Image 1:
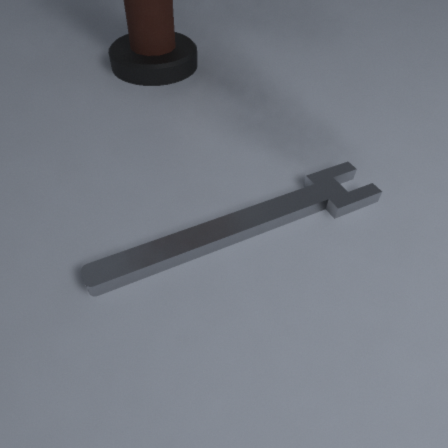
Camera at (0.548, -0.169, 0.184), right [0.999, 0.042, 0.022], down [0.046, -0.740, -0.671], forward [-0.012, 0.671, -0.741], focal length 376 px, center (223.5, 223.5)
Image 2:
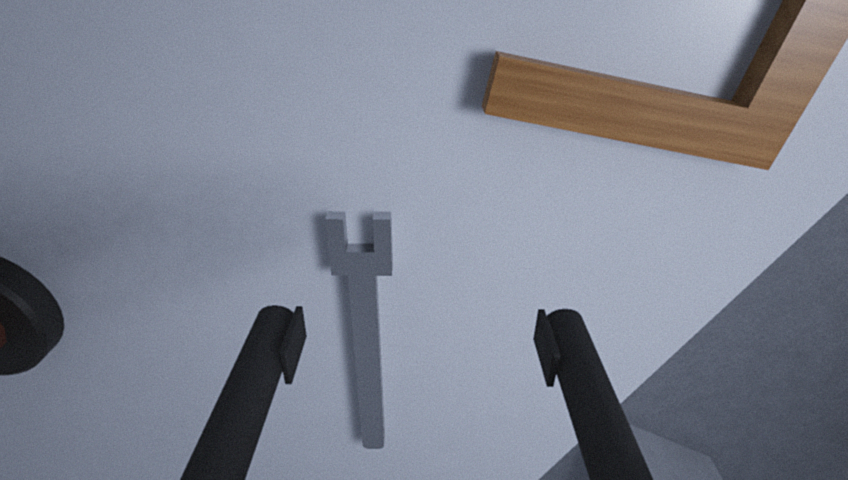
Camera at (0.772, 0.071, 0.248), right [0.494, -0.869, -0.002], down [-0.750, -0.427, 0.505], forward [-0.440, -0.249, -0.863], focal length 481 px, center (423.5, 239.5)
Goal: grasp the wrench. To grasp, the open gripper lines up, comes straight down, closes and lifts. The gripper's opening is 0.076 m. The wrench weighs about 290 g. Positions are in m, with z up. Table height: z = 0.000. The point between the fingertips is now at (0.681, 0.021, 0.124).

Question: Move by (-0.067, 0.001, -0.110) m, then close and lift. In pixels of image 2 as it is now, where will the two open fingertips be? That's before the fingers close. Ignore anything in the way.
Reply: (300, 275) and (429, 277)

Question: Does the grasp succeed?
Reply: No.

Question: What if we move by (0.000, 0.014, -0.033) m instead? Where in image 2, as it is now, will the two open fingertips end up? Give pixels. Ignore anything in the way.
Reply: (289, 251) and (488, 253)

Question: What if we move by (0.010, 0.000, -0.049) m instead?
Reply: (340, 225) and (526, 227)

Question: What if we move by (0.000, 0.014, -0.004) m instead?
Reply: (269, 296) and (499, 299)
